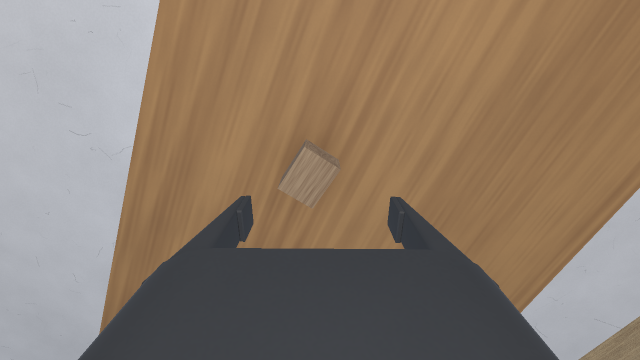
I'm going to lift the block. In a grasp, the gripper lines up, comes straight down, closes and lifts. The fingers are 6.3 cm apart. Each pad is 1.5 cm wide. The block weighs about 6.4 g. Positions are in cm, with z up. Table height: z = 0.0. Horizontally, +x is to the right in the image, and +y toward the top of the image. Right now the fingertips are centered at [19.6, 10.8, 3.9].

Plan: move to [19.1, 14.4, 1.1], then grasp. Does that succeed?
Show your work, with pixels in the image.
Open fingertips: [249, 121] and [372, 122]
Their height above the table: 1.1 cm
Way in: clear.
Between the pads: nothing. They close 0.4 cm to the side of it.
Answer: No

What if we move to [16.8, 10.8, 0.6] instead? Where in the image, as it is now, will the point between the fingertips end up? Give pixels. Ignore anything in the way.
[272, 183]

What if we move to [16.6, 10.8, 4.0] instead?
[255, 211]
